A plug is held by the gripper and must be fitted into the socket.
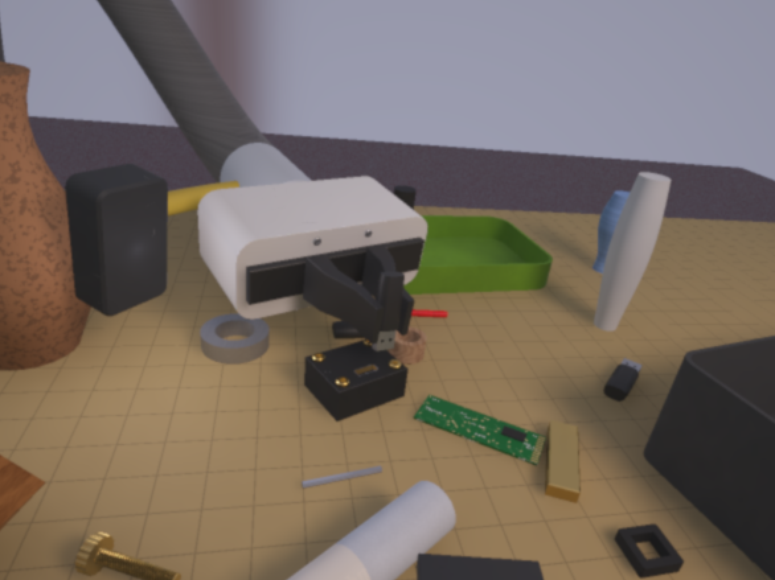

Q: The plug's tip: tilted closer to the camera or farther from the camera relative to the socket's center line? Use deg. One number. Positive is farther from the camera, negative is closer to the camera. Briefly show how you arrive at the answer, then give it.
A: Tip at (382, 348)
30 mm back along its center line: (389, 297)
If it were straight, that would be at (388, 300)
The difference has a component of 4.6 px farther from the camera
At about 0.87 px/mm, that's 4.6 / 0.87 = 5.3 mm
Its top leans asin(5.3 / 30) = 10° that way, so its tip points closer to the camera
Answer: -10

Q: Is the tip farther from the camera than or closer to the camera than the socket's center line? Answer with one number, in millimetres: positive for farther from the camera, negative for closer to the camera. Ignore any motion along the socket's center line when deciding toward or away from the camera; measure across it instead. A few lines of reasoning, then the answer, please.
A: Tip at (382, 348), socket at (366, 370)
Gap along the axis ≈ 9.7 mm
Pushed straight in, it lands at (381, 362)
Its miss has a component of 8.8 px farther from the camera
Scale that way ≈ 1.03 px/mm
Offset = 8.8 / 1.03 = 8.5 mm
Answer: 8.5

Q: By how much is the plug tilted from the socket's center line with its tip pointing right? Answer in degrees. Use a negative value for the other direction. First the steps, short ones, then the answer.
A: Tip at (382, 348)
30 mm back along its center line: (389, 297)
If it were straight, that would be at (388, 300)
The difference has a component of 1.2 px right
At about 1.88 px/mm, that's 1.2 / 1.88 = 0.6 mm
Its top leans asin(0.6 / 30) = 1° that way, so its tip points left
Answer: -1

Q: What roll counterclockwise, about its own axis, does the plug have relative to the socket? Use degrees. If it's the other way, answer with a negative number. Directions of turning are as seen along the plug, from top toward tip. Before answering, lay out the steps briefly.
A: Across its tip, its midline runs from (373, 349) to (391, 347)
Matched to the socket, that would run from (374, 349) to (391, 346)
So it's rolled about 2° clockwise
Answer: -2

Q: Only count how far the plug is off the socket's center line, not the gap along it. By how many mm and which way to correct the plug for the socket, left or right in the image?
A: 7.9 mm left

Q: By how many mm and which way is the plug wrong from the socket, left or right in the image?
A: 7.9 mm right
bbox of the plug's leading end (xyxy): [371, 345, 394, 351]
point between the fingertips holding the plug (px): (393, 322)
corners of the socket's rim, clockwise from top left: (354, 370), (373, 364), (378, 369), (359, 375)
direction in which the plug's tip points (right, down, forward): [-0.13, 0.94, 0.32]
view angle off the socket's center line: 55°
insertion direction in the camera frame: [-0.11, 0.87, 0.48]
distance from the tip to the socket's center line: 11.6 mm
